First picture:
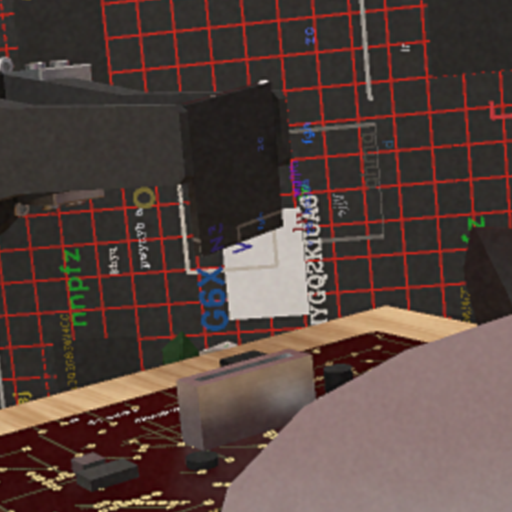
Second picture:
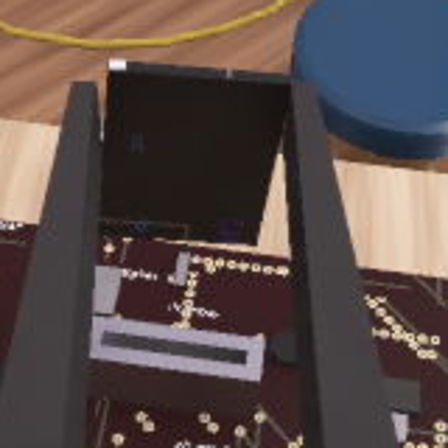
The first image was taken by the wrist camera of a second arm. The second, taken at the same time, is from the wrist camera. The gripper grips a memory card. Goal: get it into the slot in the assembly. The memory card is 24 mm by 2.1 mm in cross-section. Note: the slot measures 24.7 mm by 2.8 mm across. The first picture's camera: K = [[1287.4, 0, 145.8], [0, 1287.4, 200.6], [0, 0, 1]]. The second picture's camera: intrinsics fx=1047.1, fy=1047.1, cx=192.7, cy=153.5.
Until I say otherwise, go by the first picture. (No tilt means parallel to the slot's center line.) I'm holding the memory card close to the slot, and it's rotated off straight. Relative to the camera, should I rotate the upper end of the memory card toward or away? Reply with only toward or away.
away
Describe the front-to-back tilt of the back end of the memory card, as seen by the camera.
Leaning toward the camera
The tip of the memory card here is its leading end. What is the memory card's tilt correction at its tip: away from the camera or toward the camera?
The tip needs 7° toward the camera.
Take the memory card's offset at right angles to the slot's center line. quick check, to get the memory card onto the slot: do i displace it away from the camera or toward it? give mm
away from the camera, 2 mm
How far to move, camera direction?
2 mm away from the camera.
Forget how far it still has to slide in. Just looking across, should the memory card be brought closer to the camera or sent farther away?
farther away
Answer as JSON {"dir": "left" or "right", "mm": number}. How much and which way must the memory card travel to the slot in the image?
{"dir": "left", "mm": 2}
